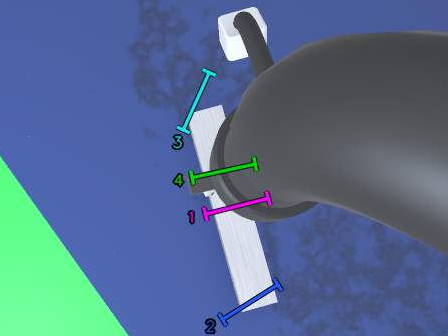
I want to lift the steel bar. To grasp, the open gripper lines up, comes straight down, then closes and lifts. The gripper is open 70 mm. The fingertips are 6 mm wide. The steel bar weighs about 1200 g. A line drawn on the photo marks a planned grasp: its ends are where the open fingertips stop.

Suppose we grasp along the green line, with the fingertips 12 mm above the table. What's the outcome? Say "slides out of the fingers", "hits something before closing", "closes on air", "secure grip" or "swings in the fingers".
swings in the fingers
